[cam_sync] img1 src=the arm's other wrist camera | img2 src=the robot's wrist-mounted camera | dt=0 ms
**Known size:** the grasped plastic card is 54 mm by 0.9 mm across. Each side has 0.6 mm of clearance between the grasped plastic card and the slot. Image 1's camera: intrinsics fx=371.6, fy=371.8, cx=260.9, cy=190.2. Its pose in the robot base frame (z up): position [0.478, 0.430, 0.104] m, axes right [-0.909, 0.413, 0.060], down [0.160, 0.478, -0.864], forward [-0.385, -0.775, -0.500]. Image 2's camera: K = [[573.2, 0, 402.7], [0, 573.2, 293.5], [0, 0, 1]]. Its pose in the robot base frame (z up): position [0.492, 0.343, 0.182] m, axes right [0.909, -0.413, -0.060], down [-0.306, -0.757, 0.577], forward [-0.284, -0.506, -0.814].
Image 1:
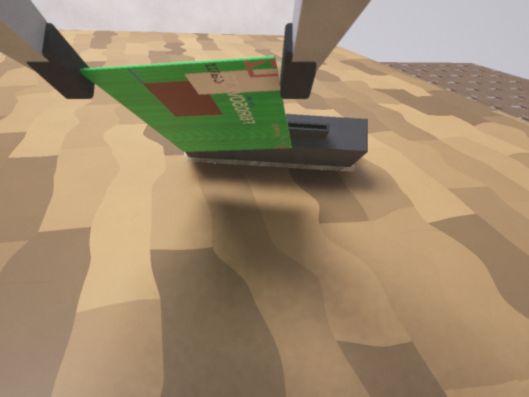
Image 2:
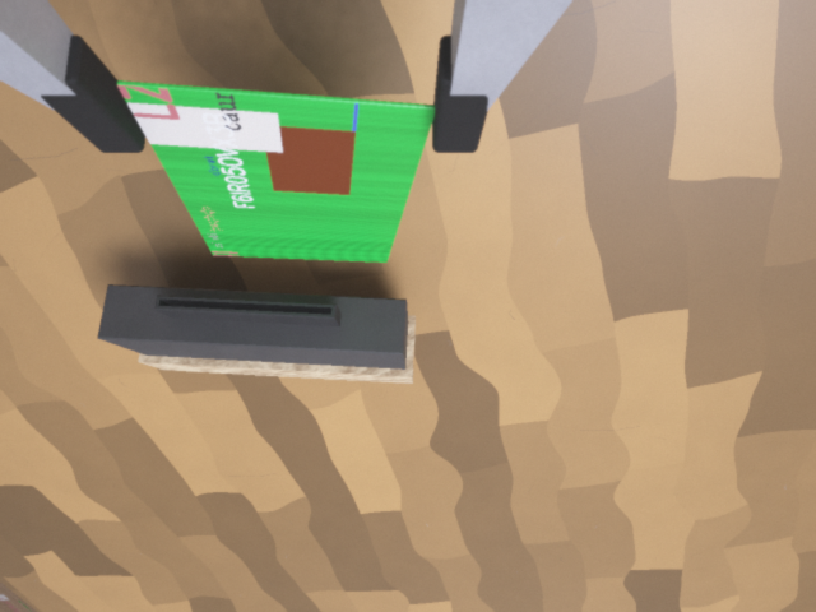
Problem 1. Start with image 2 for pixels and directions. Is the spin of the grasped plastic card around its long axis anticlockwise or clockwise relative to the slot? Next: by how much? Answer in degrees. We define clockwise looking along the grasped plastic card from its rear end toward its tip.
Anticlockwise, 3°
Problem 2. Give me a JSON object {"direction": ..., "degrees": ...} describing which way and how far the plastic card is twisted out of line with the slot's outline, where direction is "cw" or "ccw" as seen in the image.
{"direction": "ccw", "degrees": 3}
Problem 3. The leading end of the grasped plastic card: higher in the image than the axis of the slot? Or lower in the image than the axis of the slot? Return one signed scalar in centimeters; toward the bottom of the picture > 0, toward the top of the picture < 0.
-1.47
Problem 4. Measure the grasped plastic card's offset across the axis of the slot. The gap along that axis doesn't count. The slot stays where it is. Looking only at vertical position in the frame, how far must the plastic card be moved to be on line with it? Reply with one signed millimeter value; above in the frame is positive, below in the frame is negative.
-14.7 mm
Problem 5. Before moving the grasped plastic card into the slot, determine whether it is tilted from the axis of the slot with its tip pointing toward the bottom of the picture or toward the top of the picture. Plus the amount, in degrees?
0°
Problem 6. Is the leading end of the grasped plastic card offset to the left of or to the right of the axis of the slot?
Right
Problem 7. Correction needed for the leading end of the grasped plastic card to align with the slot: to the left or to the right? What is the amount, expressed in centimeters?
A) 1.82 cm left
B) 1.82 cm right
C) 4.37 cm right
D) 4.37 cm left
A
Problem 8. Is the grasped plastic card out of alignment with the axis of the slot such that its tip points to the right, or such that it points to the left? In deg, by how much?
Left, 9°
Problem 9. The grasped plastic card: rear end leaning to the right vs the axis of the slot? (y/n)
Yes
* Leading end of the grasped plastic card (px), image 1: (236, 149)
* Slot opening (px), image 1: (273, 123)
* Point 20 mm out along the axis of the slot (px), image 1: (275, 109)
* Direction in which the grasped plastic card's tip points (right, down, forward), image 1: [0.13, 0.15, 0.98]
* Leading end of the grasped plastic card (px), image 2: (301, 257)
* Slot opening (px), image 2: (245, 306)
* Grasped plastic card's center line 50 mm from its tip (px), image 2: (293, 187)
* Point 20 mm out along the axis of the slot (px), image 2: (224, 289)
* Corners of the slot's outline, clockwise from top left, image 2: (160, 299), (331, 307), (330, 314), (159, 305)
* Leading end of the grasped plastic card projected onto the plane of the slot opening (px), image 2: (304, 262)
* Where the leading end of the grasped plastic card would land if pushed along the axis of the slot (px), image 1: (237, 151)
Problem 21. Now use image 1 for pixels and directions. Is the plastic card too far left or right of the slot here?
left
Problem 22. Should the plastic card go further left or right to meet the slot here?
right
